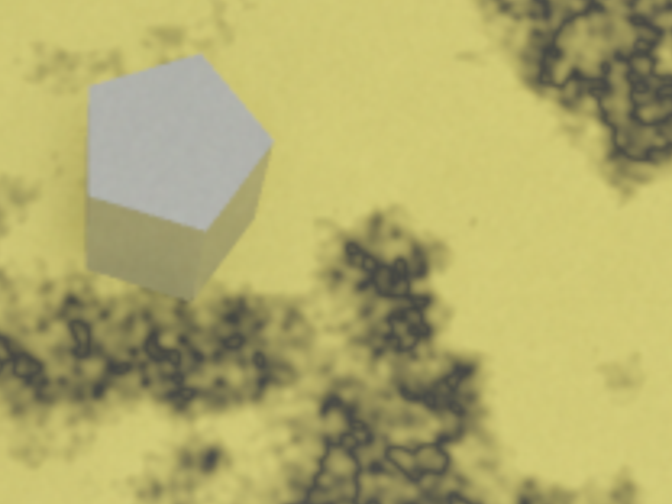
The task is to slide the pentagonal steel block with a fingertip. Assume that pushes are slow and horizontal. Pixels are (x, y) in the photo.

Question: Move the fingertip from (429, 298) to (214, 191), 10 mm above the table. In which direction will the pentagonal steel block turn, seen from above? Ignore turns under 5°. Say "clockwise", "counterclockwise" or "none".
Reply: counterclockwise
